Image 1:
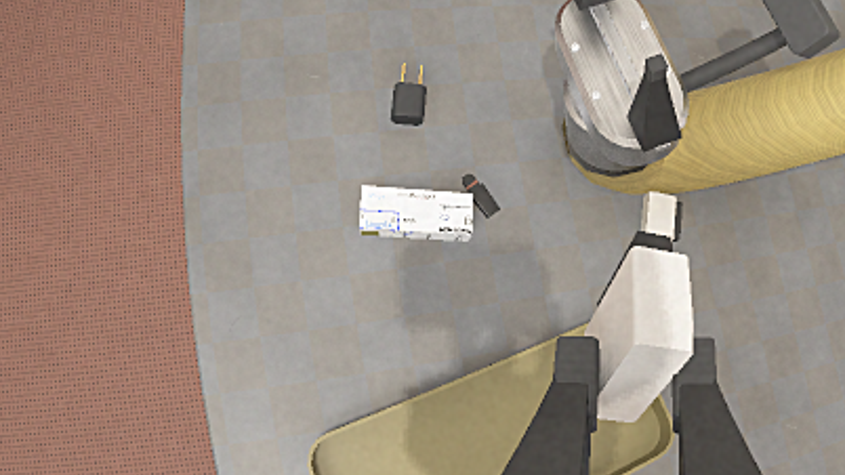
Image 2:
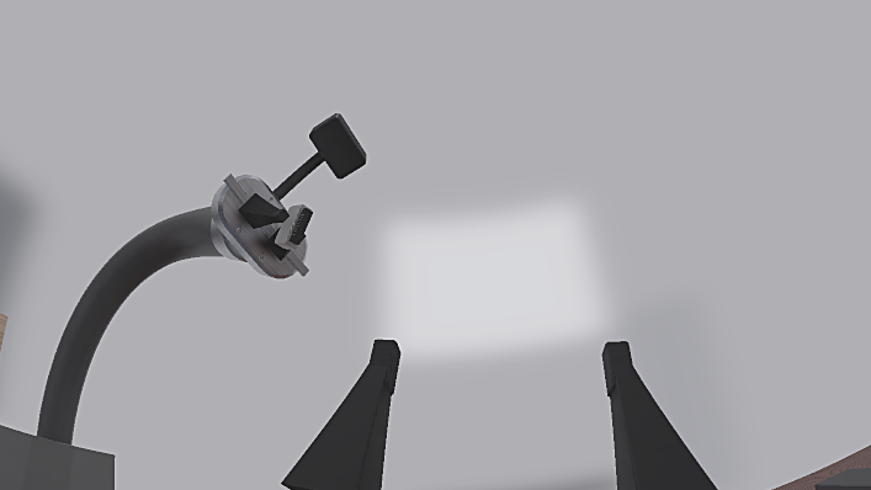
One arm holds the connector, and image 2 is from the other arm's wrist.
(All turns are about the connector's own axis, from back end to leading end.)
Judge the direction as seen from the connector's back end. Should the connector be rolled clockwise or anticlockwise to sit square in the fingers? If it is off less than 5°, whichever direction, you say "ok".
Anticlockwise
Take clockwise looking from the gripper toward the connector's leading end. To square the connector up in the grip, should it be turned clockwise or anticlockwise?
Anticlockwise
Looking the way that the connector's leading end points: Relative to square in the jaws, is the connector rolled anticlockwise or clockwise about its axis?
Clockwise
